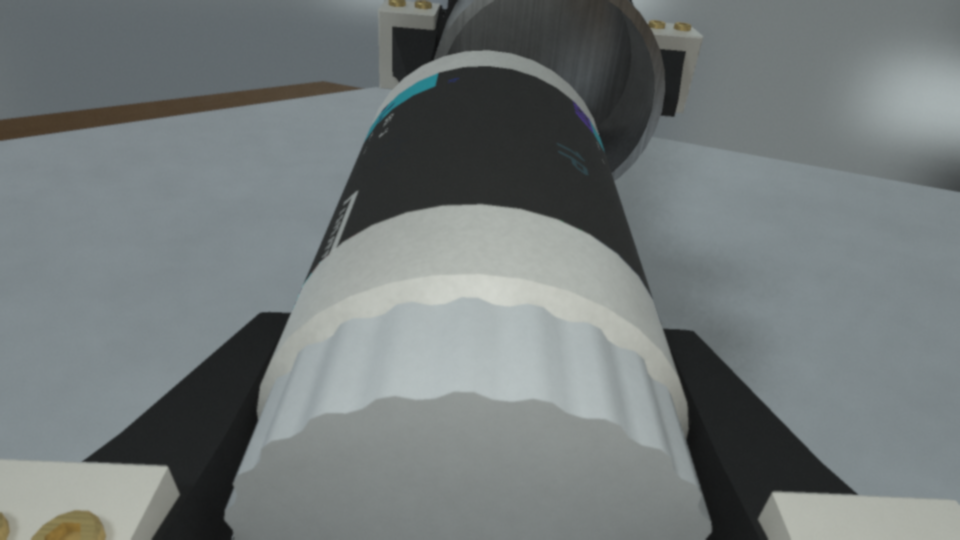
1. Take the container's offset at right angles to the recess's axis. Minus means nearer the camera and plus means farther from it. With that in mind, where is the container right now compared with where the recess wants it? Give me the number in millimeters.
+4.8 mm
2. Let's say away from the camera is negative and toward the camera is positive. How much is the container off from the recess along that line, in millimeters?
-4.8 mm
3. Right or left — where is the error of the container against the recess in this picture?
Left
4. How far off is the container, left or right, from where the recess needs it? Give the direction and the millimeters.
15.2 mm left
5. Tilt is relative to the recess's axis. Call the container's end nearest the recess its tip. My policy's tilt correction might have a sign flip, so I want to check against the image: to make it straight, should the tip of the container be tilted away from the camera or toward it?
The tip should be tilted away from the camera.
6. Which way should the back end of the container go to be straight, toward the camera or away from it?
Toward the camera, by 2°.
